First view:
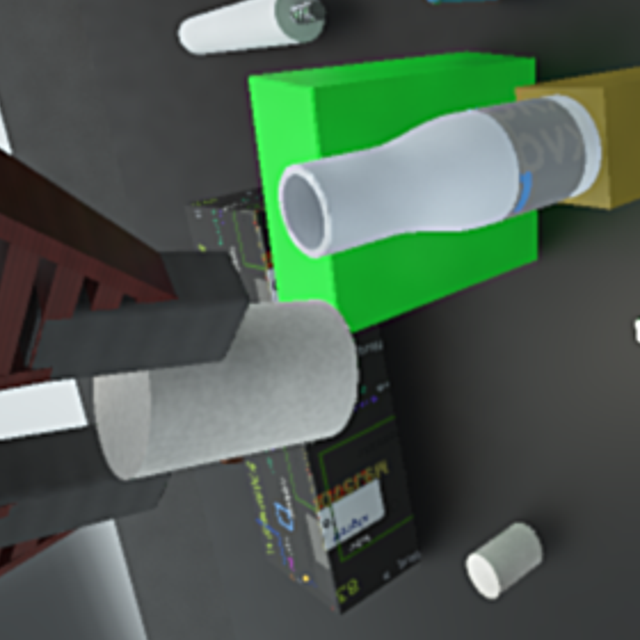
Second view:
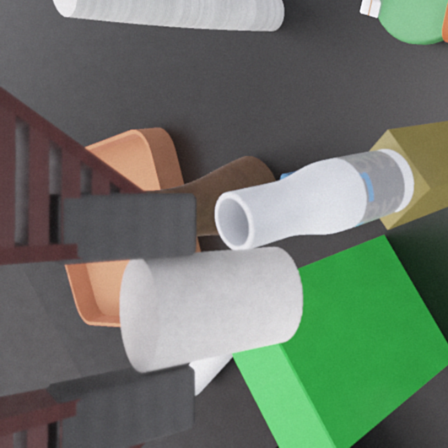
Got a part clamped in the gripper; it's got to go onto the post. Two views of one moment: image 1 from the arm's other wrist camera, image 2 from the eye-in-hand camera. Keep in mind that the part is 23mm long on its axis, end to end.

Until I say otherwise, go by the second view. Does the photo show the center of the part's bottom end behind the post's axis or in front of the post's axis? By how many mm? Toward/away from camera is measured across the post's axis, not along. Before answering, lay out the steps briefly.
The second view: leading end at (277, 294), post at (233, 222)
The first view: leading end at (321, 367), post at (303, 212)
Let g be the gap along the axis, d the offset away from the second view's camera, and s the offset downward in the second view
s ≈ 15.8 mm
In the second view it looks -3.9 mm out along the axis: 0.83 g + 0.55 d - 0.05 s = -3.9
In the first view it looks 19.6 mm across the axis (down is positive): -0.56 d + 0.83 s = 19.6
Solving: g = 3.9 mm, d = -11.6 mm
Final answer: 11.6 mm in front
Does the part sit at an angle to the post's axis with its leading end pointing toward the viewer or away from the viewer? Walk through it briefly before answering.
If it were straight, the part would be seen about 55° from end-on
It's seen about 60° from end-on
Its back end leans 60 - 55 = 5° away from the viewer, so its leading end points toward the viewer
Final answer: Toward
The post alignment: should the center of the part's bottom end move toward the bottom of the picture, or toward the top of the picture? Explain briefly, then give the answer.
Leading end at (277, 294), post at (233, 222)
Gap along the axis ≈ 3.8 mm
Pushed straight on, it lands at (293, 287)
Its miss has a component of 80.7 px toward the bottom of the picture
Scale that way ≈ 5.11 px/mm
Offset = 80.7 / 5.11 = 15.8 mm
Final answer: Up
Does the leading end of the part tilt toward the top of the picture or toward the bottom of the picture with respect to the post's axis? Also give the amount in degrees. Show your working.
Leading end at (277, 294)
20 mm back along its center line: (162, 310)
If it were straight, that would be at (174, 338)
The difference has a component of 29.5 px toward the top of the picture
At about 6.46 px/mm, that's 29.5 / 6.46 = 4.6 mm
Its back end leans asin(4.6 / 20) = 13° that way, so its leading end points toward the bottom of the picture
Final answer: 13 deg down
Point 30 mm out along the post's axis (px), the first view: (38, 280)
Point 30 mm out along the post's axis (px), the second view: (68, 266)
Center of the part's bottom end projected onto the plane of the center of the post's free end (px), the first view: (347, 356)
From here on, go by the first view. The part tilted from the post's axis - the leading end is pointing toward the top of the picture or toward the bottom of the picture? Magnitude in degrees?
14 deg down
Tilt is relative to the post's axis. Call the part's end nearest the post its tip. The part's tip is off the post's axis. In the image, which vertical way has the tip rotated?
Down
